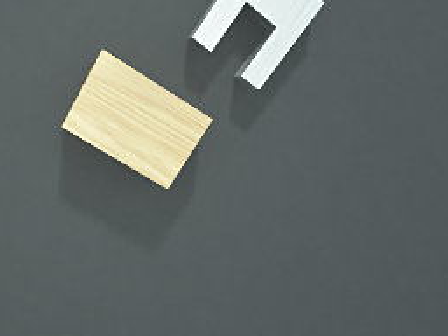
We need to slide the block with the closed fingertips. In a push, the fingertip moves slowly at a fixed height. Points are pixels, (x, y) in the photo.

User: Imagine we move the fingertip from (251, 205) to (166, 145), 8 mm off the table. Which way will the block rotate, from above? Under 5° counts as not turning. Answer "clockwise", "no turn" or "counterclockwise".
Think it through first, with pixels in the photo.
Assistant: In the photo, it goes mostly left.
The center of mass is at (134, 121).
The push's line passes through the center of mass.
Pushing left, through the center of mass, slides it with almost no turn.
Answer: no turn
